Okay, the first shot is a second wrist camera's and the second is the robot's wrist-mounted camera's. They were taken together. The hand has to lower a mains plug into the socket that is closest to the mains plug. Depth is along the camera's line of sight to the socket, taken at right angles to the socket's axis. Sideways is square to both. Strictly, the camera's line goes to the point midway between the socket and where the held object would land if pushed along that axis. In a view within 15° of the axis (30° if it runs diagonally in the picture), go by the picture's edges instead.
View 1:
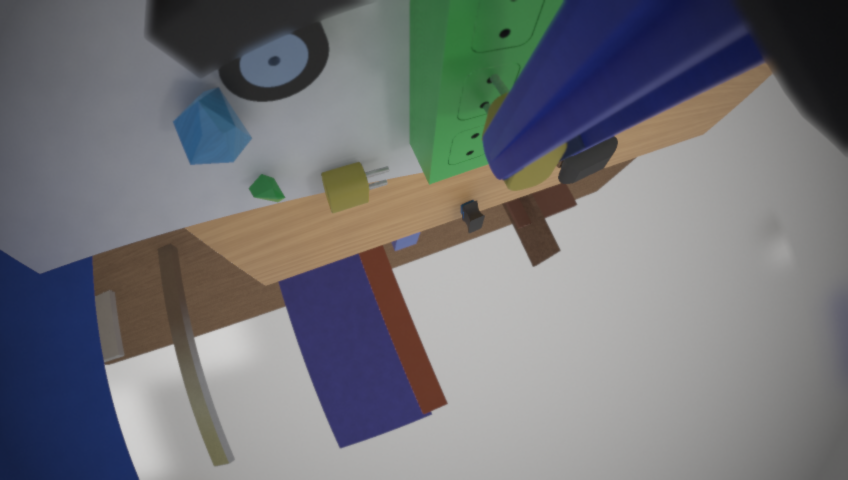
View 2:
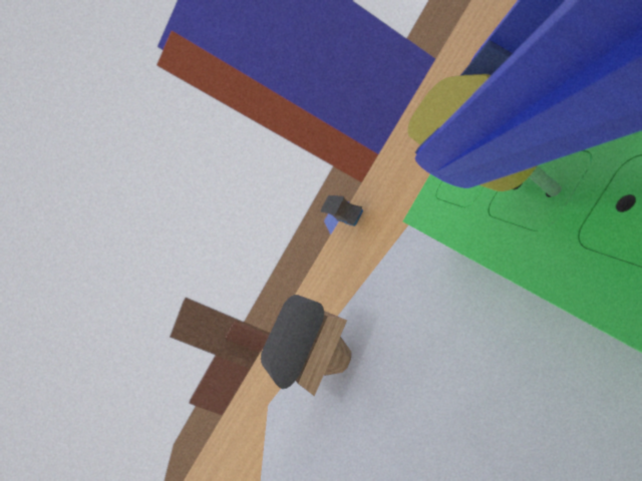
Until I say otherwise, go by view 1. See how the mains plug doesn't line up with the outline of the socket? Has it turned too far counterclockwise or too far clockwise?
clockwise
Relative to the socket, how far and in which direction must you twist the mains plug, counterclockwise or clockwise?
Twist it 2° counterclockwise.
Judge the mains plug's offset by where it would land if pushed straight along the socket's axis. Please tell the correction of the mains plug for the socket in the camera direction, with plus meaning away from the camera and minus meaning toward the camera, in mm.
+2 mm
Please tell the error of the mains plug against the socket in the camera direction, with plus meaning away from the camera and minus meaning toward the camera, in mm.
-2 mm
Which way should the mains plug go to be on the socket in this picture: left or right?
left
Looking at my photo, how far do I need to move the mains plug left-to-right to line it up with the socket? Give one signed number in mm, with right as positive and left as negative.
-1 mm
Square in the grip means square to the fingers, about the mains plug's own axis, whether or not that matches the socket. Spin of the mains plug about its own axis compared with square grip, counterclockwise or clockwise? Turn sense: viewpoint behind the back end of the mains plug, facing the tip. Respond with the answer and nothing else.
Clockwise
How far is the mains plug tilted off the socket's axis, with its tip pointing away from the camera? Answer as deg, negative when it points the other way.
8
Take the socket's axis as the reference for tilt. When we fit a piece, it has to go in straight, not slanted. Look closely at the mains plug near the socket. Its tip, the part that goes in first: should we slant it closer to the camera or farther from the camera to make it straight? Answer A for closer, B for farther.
A
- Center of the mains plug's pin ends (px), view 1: (490, 91)
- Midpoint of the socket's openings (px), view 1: (487, 92)
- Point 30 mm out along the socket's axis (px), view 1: (518, 141)
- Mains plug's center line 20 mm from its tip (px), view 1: (509, 120)
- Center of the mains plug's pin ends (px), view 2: (535, 185)
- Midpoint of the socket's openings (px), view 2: (533, 186)
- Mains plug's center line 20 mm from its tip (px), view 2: (499, 154)
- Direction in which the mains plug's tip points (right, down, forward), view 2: [0.80, 0.46, 0.39]
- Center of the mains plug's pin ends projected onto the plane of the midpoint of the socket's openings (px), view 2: (538, 187)
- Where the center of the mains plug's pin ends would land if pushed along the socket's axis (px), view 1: (488, 89)
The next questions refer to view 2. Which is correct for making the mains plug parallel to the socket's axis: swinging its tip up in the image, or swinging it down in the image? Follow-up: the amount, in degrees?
5 deg up
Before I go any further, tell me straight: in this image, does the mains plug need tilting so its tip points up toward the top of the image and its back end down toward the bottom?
Yes
